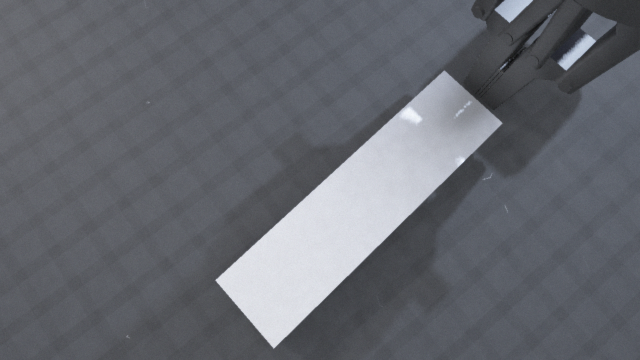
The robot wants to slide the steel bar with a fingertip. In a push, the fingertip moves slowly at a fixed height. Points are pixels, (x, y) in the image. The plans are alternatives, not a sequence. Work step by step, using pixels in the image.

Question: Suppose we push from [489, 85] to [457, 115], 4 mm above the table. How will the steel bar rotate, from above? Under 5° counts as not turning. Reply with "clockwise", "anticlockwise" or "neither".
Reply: Center of mass: [364, 201]
Looking along the push, its line passes 1 mm left of the center of mass.
That leaves almost no lever to turn it.
Answer: neither

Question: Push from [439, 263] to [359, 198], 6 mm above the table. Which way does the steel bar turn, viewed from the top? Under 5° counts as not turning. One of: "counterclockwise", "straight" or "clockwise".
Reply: Center of mass: [364, 201]
The line of the push goes through the center of mass.
That leaves almost no lever to turn it.
Answer: straight
